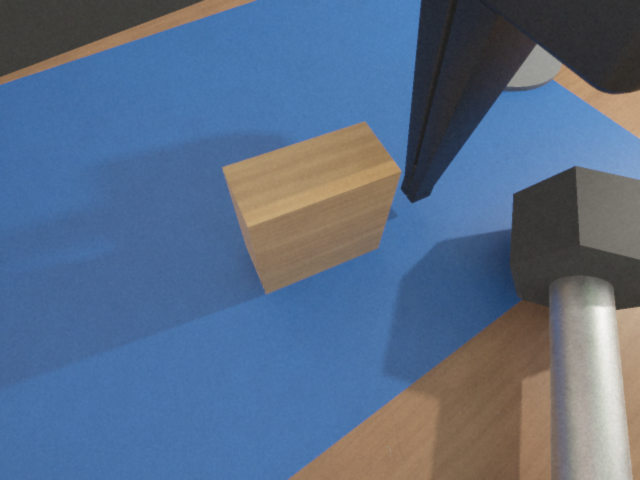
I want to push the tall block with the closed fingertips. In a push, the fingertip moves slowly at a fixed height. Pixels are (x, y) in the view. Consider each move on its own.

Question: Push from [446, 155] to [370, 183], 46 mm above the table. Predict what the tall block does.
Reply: It slides along with almost no turn.

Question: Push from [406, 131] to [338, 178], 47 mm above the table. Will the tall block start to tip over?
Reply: No
